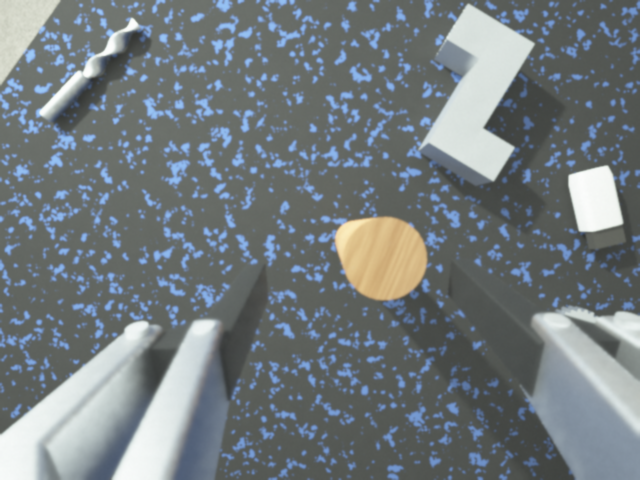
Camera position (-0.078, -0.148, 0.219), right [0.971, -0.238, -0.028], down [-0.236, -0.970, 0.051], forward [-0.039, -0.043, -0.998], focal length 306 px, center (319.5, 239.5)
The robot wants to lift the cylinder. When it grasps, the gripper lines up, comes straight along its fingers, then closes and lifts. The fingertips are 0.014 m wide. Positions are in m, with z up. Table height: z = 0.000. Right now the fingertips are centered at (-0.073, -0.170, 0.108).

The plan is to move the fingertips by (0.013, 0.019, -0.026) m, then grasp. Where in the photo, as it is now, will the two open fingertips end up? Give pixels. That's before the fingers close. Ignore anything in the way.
(296, 223) and (445, 219)

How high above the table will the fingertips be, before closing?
0.082 m

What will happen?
It's held firmly, and lifts cleanly.

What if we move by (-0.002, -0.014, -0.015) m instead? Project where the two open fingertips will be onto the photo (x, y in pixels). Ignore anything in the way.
(277, 307) and (436, 304)

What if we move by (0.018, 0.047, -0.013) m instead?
(288, 151) and (454, 145)

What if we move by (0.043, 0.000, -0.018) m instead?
(375, 249) and (535, 245)

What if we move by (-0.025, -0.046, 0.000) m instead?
(232, 414) and (409, 412)

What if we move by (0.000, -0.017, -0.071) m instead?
(297, 286) and (408, 283)

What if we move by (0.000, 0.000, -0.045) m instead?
(284, 265) and (414, 262)

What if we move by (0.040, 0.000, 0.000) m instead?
(373, 256) and (560, 251)

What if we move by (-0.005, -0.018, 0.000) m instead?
(265, 332) and (446, 328)
